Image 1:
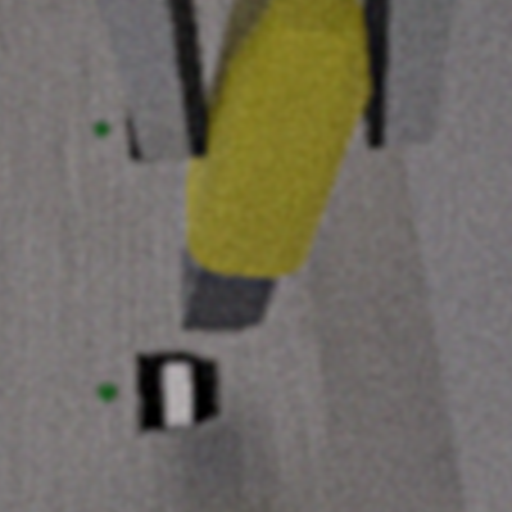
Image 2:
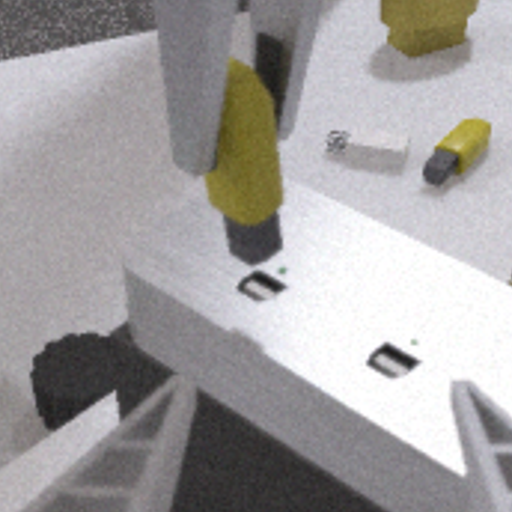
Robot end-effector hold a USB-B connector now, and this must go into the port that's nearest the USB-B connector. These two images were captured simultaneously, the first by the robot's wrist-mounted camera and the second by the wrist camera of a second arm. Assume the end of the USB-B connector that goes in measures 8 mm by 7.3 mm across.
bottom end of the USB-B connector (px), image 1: (220, 296)
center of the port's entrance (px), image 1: (178, 390)
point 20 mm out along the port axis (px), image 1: (180, 269)
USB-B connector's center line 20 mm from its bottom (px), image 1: (263, 159)
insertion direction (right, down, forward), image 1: [-0.03, 0.65, 0.76]
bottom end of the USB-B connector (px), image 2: (254, 250)
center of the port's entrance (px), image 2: (259, 286)
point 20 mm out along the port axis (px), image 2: (258, 201)
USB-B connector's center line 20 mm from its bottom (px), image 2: (241, 166)
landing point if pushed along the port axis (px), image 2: (255, 301)
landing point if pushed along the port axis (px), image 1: (217, 367)

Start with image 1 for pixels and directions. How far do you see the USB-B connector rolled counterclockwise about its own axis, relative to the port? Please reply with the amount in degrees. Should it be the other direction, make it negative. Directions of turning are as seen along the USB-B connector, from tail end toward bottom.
-3

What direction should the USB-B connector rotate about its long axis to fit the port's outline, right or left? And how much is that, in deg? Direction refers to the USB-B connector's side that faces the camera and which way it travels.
3° right

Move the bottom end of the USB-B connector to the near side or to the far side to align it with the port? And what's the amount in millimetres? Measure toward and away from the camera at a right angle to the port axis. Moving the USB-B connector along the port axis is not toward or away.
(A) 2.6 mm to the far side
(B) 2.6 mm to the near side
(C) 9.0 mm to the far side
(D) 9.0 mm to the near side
B

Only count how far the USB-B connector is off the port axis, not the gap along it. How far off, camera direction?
2.6 mm too far from the camera.

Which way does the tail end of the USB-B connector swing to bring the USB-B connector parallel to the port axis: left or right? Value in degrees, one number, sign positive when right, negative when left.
-8
